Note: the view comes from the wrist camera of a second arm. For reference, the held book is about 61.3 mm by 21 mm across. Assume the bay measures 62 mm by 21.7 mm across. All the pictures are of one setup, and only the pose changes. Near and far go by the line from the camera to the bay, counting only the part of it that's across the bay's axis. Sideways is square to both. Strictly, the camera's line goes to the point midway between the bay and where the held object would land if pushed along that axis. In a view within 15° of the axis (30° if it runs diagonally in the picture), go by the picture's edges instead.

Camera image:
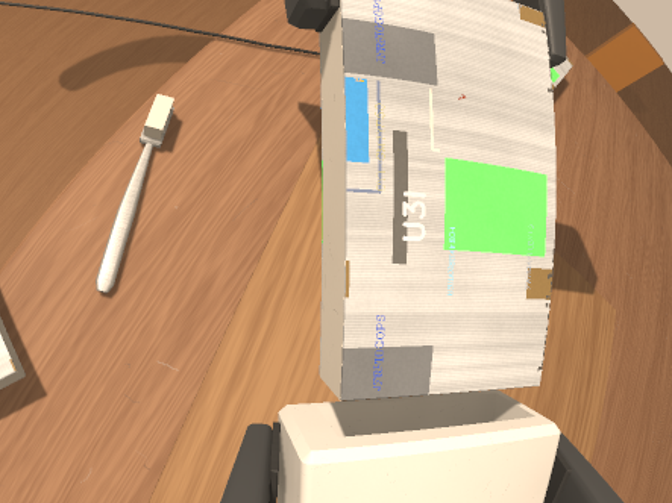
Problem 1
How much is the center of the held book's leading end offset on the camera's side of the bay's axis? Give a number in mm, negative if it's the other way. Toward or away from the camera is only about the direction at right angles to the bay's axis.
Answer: 0
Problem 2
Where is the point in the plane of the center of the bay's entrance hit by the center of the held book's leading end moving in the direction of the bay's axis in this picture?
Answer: x=430, y=412

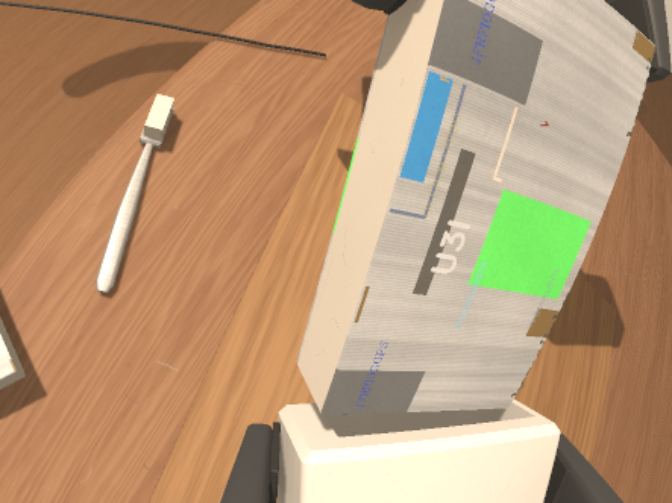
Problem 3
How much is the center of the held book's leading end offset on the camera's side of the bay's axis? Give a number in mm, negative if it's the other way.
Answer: +3
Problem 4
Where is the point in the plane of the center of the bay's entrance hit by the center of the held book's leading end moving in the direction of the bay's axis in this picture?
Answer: x=407, y=414

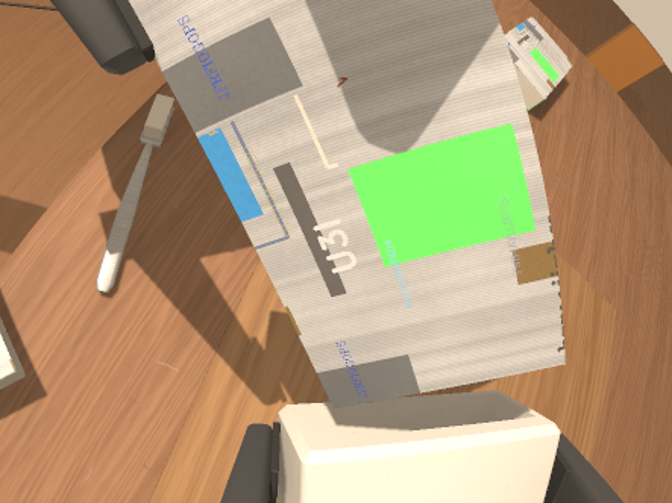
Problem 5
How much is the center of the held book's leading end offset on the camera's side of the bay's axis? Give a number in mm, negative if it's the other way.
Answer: +5
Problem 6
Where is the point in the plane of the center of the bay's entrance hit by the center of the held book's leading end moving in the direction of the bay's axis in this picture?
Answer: x=438, y=419

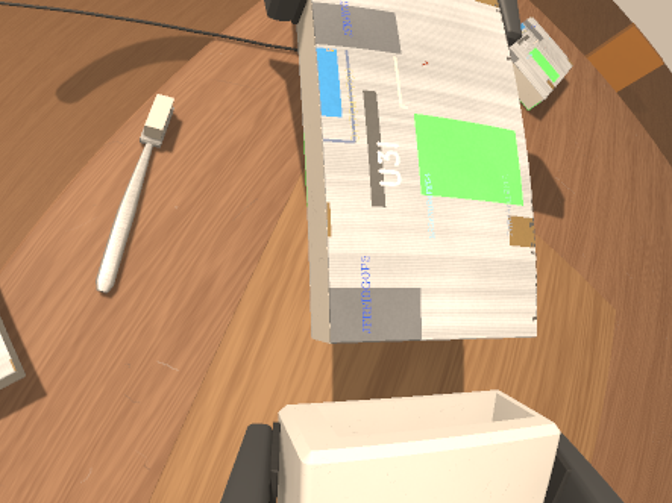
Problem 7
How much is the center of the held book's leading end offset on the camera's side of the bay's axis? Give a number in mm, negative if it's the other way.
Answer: 0
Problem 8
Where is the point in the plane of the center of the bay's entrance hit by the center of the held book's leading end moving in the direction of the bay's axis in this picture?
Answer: x=420, y=410

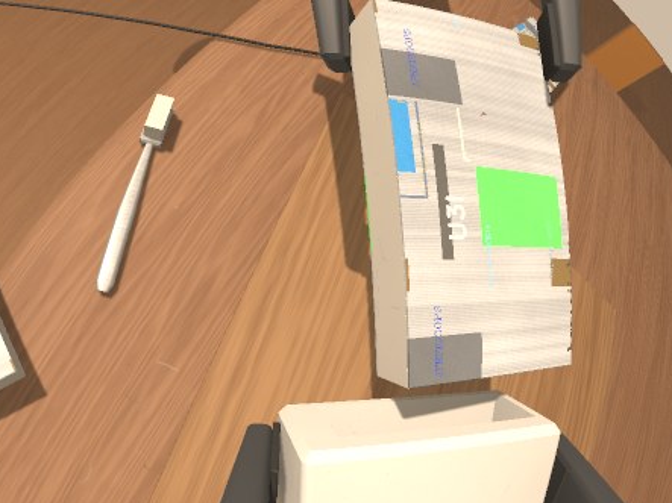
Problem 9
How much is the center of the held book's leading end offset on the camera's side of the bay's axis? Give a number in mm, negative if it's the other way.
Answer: -15
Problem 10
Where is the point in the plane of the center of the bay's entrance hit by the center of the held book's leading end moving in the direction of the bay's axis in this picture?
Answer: x=475, y=400

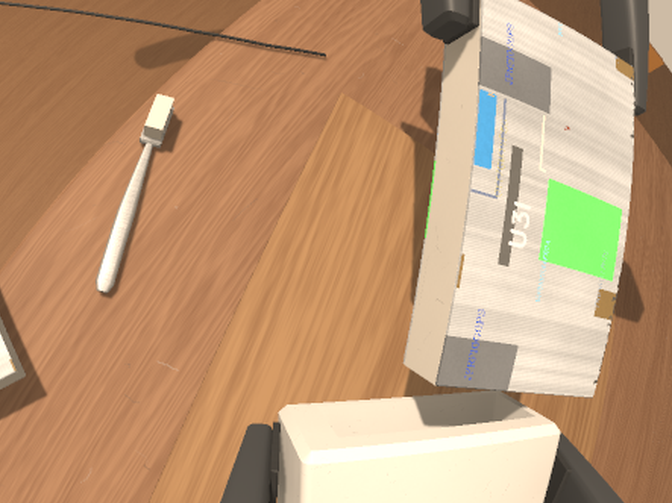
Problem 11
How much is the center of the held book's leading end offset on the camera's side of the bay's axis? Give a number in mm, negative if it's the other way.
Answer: -13
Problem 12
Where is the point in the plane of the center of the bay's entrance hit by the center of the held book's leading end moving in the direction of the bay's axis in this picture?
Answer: x=501, y=406

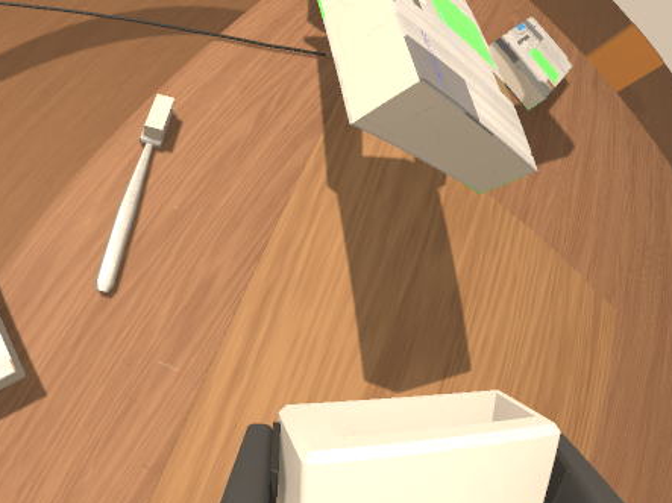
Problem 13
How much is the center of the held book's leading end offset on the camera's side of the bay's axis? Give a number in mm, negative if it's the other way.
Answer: +3
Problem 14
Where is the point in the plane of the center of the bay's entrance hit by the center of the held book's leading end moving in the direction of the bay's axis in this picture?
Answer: x=444, y=417

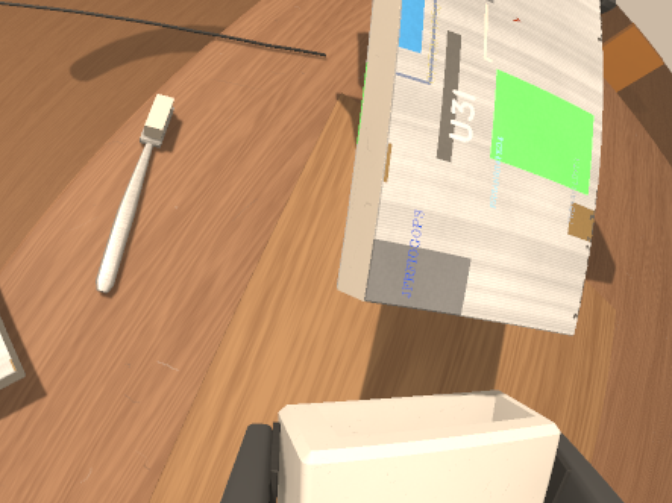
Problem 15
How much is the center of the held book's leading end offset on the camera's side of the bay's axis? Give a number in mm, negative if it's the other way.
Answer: +9
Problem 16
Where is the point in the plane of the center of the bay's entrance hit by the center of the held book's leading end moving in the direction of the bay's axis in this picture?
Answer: x=450, y=426
